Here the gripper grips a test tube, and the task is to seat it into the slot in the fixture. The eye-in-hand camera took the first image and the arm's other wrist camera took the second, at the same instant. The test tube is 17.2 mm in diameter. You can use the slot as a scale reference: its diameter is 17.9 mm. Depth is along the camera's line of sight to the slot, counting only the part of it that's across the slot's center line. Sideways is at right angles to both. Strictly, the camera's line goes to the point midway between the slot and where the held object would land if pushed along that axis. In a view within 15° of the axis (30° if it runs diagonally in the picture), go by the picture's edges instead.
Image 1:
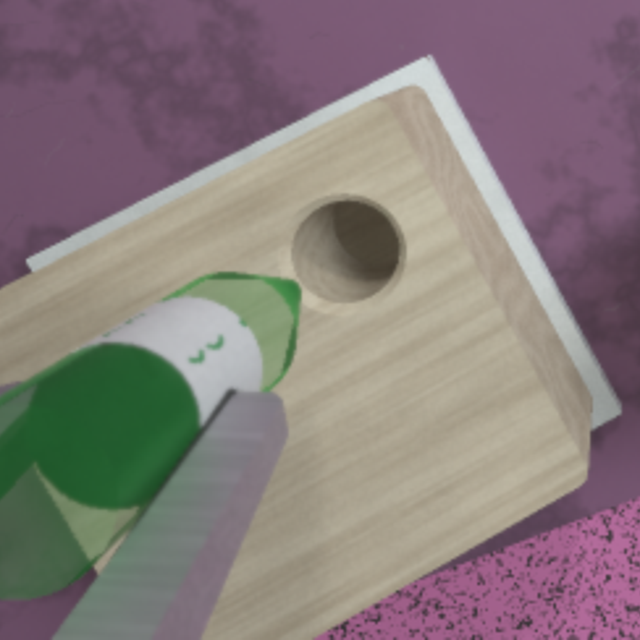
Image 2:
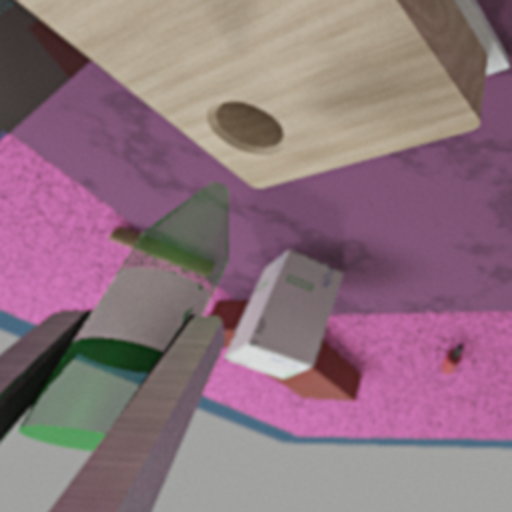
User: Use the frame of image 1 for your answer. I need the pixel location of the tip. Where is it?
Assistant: (286, 292)
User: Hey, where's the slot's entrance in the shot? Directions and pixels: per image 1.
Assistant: (342, 254)
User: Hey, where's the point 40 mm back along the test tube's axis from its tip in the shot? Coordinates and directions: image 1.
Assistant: (86, 447)
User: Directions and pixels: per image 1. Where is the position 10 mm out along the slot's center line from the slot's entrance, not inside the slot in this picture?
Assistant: (320, 274)
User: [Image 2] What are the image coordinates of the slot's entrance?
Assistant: (247, 129)
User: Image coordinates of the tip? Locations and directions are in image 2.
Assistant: (218, 187)
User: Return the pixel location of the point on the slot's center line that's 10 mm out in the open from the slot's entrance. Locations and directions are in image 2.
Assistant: (228, 159)
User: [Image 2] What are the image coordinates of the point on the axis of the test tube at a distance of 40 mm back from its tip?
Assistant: (114, 380)
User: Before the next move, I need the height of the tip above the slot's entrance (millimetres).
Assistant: 18.3 mm
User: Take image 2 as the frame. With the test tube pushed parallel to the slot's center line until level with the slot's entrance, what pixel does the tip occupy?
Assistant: (254, 130)
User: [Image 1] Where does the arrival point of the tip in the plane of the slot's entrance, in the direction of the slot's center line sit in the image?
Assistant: (331, 254)
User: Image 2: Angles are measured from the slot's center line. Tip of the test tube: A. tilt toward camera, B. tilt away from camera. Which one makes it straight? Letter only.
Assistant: A
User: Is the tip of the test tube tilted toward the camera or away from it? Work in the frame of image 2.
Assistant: away
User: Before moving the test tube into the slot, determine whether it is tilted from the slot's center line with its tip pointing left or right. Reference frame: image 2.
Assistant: Left
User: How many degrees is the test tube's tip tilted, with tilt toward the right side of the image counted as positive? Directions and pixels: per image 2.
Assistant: -3°
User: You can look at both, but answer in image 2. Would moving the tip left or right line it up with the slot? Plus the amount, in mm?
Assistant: Left, 1.6 mm
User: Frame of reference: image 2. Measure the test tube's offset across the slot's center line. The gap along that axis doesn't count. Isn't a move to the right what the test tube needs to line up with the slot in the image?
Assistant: No
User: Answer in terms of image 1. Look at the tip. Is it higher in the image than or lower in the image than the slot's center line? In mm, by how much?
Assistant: Higher, 0.2 mm
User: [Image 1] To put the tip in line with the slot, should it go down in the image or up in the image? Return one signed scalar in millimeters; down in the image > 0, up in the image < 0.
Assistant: 0.2
